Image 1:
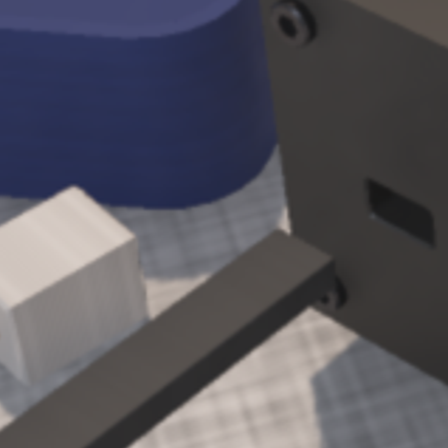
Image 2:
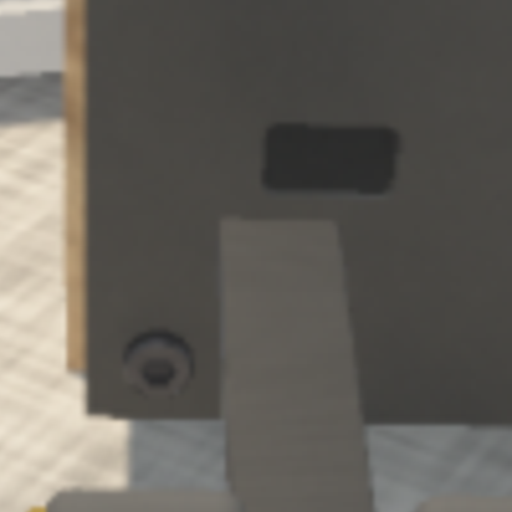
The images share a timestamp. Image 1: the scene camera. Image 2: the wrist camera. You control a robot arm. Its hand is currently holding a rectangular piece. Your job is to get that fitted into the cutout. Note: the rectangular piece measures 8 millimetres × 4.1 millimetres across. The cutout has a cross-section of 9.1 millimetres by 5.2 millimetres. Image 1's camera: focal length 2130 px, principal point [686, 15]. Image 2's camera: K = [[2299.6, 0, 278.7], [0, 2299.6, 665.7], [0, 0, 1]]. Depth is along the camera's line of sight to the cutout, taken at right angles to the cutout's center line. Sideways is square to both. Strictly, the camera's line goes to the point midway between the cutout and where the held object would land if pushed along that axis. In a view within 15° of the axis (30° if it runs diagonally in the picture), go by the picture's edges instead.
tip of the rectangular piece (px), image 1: [308, 255]
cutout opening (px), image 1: [399, 213]
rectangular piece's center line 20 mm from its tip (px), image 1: [163, 365]
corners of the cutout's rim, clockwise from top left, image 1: [364, 177], [431, 212], [434, 249], [368, 215]
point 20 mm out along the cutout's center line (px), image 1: [263, 324]
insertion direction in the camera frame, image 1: [0.58, -0.48, 0.66]
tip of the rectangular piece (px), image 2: [277, 244]
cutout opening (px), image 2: [330, 162]
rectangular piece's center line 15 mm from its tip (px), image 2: [287, 362]
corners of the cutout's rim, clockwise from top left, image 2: [267, 127], [398, 131], [391, 196], [263, 192]
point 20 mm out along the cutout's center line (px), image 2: [348, 319]
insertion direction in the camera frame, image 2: [-0.04, -0.67, 0.75]
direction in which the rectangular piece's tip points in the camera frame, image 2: [-0.04, -0.63, 0.77]
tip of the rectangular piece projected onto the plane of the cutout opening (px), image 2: [272, 173]
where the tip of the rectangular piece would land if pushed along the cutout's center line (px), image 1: [371, 205]
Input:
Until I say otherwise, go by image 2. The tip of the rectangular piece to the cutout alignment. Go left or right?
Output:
right
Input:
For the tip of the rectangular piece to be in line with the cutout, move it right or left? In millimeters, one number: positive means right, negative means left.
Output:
4.1
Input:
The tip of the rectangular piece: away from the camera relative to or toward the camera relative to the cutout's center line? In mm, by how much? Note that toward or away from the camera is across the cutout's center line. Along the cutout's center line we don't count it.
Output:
0.4 mm away
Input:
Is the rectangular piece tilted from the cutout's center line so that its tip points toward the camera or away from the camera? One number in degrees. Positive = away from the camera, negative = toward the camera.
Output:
2
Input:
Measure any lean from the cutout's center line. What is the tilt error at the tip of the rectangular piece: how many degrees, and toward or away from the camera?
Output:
2° away from the camera
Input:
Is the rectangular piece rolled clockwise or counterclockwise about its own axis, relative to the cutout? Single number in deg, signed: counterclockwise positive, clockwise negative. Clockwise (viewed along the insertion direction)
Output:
0
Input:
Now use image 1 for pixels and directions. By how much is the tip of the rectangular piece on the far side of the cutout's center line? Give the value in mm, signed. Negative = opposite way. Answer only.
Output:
3.3
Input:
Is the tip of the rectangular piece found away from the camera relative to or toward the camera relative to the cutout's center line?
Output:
away
